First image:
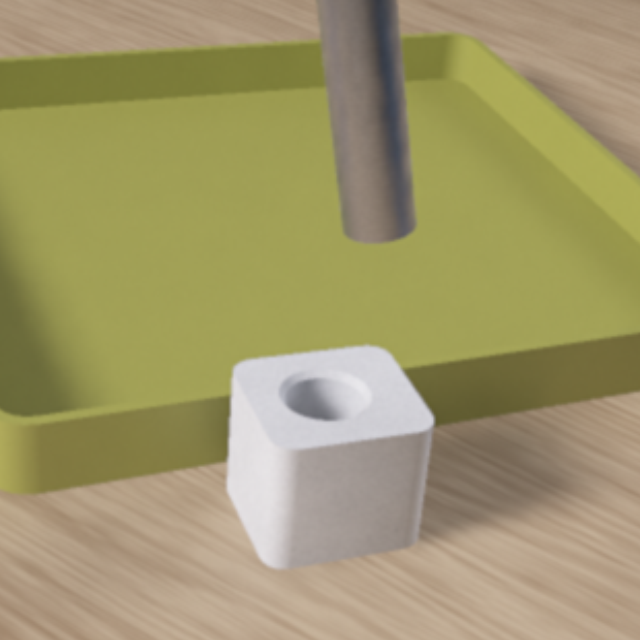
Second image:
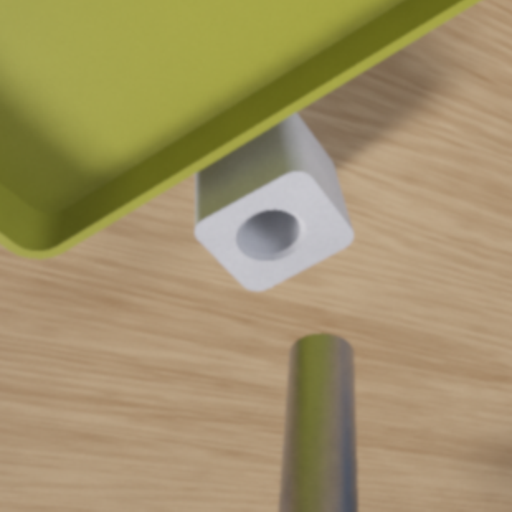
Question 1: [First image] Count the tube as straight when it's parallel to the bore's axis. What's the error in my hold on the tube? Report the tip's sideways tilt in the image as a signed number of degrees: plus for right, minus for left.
11°

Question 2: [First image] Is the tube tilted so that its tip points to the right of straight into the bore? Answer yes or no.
yes

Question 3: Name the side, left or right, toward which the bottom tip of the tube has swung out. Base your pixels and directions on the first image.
right

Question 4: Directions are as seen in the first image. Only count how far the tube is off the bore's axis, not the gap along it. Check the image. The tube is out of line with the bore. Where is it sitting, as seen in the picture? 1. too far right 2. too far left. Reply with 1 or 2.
1

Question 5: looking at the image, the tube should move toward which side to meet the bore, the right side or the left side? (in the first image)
the left side
